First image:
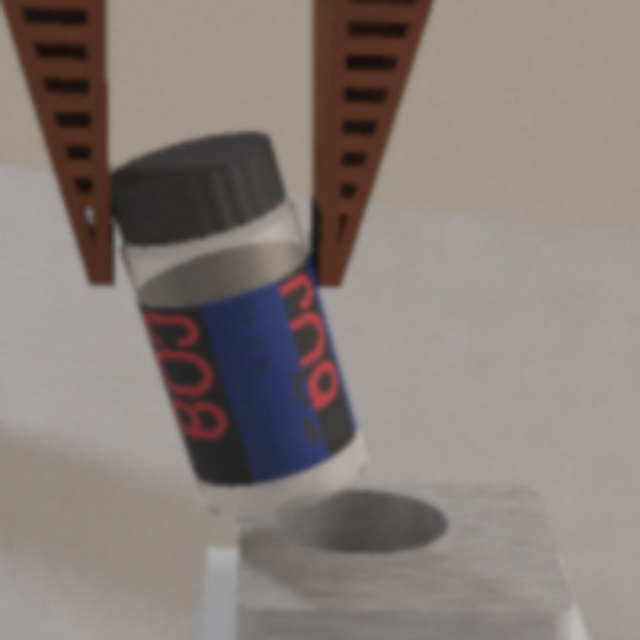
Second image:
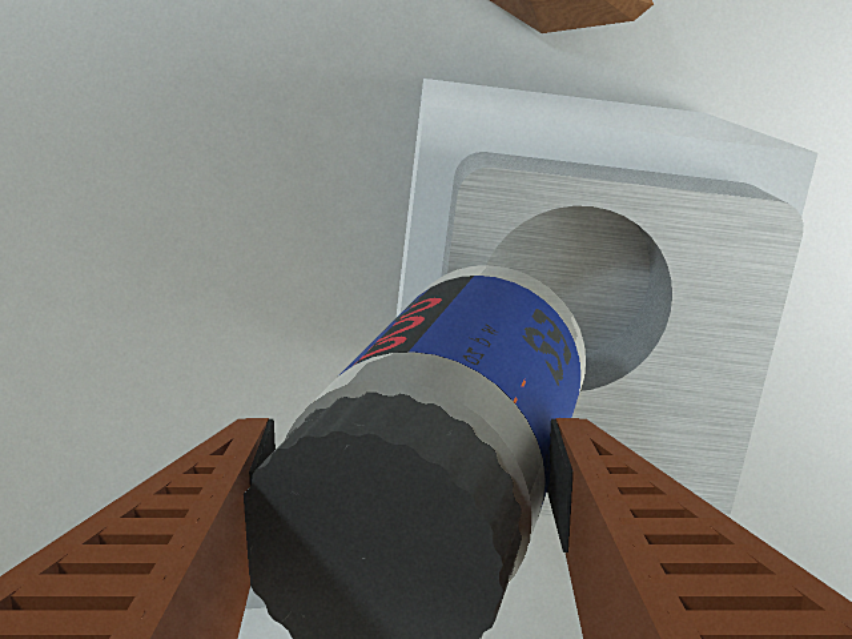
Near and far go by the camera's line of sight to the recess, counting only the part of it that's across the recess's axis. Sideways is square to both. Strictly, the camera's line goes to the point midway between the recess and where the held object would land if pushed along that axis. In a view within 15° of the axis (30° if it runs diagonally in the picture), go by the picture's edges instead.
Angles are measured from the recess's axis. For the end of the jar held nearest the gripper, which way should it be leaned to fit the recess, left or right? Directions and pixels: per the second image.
right
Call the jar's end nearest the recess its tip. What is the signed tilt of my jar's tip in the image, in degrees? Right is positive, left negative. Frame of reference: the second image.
16°
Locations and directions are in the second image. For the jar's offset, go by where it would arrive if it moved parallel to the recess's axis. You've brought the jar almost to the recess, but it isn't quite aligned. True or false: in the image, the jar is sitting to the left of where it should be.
True
